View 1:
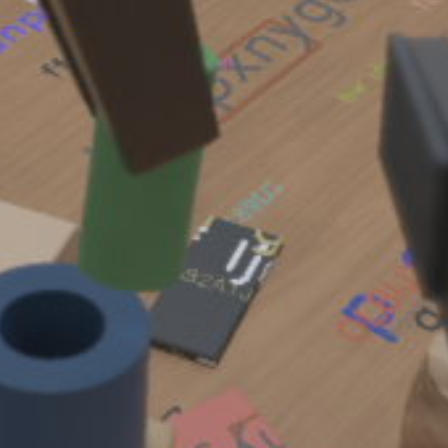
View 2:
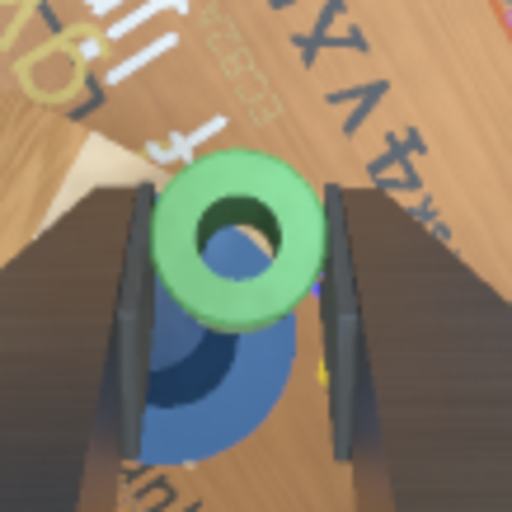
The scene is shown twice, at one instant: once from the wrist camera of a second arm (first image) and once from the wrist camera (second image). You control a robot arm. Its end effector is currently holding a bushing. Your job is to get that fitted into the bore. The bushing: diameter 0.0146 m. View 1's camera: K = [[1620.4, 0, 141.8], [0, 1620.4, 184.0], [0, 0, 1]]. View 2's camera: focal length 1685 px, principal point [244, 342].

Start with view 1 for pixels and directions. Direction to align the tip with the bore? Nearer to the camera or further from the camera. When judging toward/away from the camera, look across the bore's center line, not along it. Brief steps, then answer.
Tip at [129, 265], bore at [51, 323]
Gap along the axis ≈ 12.9 mm
Pushed straight in, it lands at [127, 338]
Its miss has a component of 13.8 px nearer to the camera
Scale that way ≈ 4.69 px/mm
Offset = 13.8 / 4.69 = 2.9 mm
Answer: further
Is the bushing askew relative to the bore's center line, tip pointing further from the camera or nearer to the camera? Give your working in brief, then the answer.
Tip at [129, 265]
10 mm back along its center line: [139, 199]
If it were straight, that would be at [131, 206]
The difference has a component of 8.1 px further from the camera
At about 4.5 px/mm, that's 8.1 / 4.5 = 1.8 mm
Its rear end leans asin(1.8 / 10) = 10° that way, so its tip points nearer to the camera
Answer: nearer
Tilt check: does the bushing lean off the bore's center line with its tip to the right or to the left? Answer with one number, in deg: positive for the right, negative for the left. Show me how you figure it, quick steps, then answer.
Tip at [129, 265]
10 mm back along its center line: [139, 199]
If it were straight, that would be at [131, 206]
The difference has a component of 8.7 px to the right
At about 7.58 px/mm, that's 8.7 / 7.58 = 1.1 mm
Its rear end leans asin(1.1 / 10) = 6° that way, so its tip points to the left
Answer: -6
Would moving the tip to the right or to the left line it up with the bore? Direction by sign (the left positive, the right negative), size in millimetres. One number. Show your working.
Tip at [129, 265], bore at [51, 323]
Gap along the axis ≈ 12.9 mm
Pushed straight in, it lands at [127, 338]
Its miss has a component of 76.2 px to the right
Scale that way ≈ 7.13 px/mm
Offset = 76.2 / 7.13 = 10.7 mm
Answer: 10.7
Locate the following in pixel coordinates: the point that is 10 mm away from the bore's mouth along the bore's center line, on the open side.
[51, 268]
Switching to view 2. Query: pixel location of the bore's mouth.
[168, 338]
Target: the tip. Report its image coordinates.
[238, 261]
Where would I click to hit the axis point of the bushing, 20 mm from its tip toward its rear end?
[238, 247]
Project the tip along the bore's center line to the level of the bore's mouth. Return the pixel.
[220, 249]
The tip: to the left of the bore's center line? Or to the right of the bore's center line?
right
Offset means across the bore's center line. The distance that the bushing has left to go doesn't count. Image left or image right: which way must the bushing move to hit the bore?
Image left
